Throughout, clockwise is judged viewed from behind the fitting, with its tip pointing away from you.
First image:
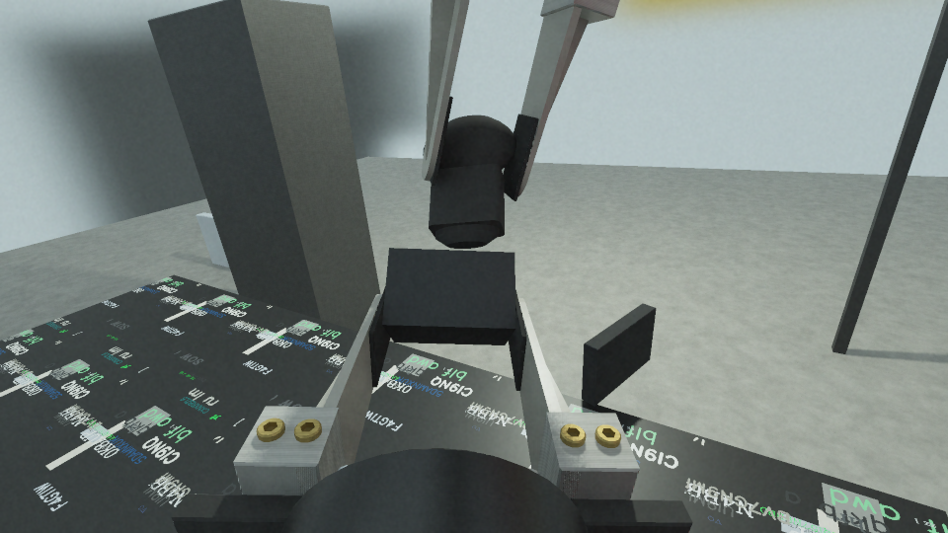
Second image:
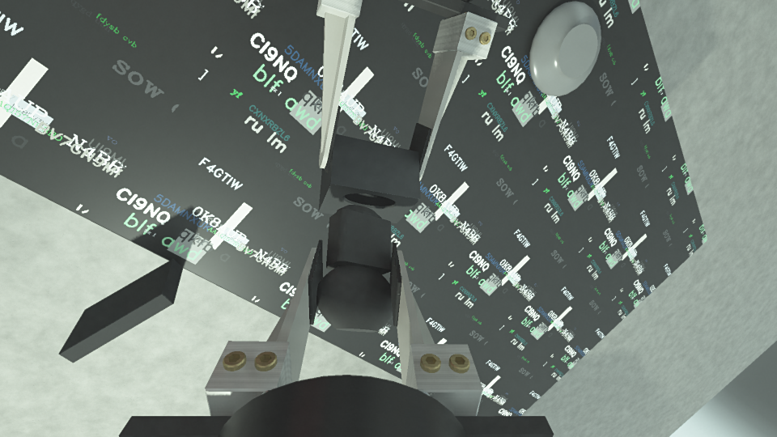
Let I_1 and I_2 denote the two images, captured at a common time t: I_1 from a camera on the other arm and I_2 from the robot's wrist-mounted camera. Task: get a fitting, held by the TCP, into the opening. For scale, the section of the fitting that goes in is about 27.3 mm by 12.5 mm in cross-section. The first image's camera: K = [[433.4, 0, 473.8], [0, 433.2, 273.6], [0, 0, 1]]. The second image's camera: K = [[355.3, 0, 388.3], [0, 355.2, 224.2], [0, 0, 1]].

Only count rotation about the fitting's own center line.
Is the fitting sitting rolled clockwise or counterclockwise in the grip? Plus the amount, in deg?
clockwise, 30.1 deg
